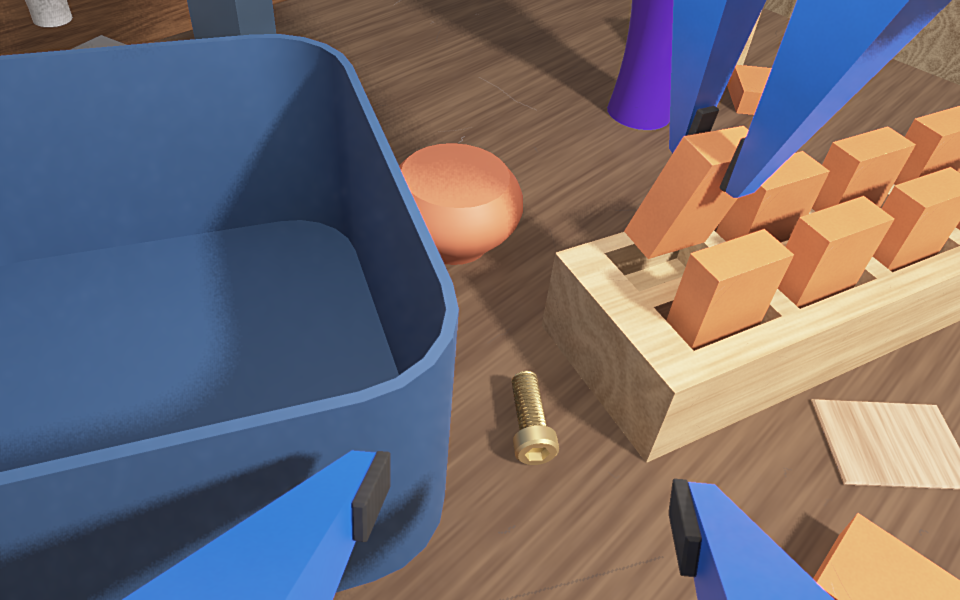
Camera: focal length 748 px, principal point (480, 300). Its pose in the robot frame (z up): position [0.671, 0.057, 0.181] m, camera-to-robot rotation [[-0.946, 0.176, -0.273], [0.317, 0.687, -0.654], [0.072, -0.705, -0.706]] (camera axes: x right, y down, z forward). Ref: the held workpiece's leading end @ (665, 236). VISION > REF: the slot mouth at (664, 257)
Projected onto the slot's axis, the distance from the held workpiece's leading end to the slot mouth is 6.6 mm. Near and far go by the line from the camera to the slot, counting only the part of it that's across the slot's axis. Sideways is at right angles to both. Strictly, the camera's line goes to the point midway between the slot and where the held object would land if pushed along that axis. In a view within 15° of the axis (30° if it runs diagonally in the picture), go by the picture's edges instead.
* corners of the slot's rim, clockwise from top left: (604, 253), (687, 226), (724, 261), (639, 291)
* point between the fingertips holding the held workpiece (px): (708, 173)
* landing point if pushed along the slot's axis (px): (660, 253)
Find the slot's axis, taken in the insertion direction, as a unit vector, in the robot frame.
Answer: [0.00, 0.00, -1.00]
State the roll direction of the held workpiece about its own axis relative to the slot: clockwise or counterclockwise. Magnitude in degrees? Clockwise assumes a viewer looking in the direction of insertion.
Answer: counterclockwise, 6°
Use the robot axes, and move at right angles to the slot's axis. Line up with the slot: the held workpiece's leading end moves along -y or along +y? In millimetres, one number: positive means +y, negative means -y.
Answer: 2.2
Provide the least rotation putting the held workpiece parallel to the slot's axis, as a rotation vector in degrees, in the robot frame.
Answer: [7, 12, 0]
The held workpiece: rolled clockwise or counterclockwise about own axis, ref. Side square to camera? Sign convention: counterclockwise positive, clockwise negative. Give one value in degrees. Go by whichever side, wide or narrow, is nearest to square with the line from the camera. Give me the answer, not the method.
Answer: -26
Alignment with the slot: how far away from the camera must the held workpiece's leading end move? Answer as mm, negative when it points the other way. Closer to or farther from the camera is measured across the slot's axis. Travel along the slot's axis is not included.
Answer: -1.4
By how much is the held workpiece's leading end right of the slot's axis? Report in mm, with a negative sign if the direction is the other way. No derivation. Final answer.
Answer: -1.7
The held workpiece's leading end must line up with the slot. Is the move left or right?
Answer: right
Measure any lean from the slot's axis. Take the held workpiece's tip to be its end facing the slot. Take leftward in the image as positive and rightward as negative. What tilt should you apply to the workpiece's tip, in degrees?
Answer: -14°
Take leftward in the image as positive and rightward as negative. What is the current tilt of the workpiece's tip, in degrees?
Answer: 14°
